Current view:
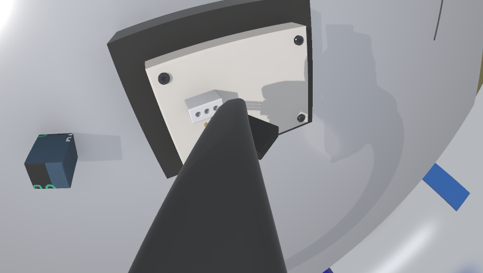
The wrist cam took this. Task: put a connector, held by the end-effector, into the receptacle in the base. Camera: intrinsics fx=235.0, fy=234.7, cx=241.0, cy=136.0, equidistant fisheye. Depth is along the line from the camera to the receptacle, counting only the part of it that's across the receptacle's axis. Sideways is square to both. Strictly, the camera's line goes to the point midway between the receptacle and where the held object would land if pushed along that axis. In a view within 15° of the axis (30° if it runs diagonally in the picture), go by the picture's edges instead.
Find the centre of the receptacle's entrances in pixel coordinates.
(207, 111)
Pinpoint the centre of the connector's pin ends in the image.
(211, 118)
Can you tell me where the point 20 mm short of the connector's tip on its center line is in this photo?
(261, 139)
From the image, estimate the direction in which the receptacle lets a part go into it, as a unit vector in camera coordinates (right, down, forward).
[-0.38, -0.53, 0.76]
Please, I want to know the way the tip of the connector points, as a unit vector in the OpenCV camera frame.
[-0.83, -0.36, 0.42]
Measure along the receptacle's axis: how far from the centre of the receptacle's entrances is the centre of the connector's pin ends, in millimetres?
6 mm
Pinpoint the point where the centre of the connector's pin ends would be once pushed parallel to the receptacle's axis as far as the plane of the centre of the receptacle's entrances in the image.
(207, 111)
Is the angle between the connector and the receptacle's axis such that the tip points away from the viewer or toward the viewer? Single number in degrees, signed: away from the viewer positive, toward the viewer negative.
-18
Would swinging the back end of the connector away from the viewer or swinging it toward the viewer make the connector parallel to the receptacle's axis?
toward
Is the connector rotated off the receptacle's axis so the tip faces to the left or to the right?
left
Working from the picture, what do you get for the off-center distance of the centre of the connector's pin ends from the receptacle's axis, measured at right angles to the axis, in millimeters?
0 mm
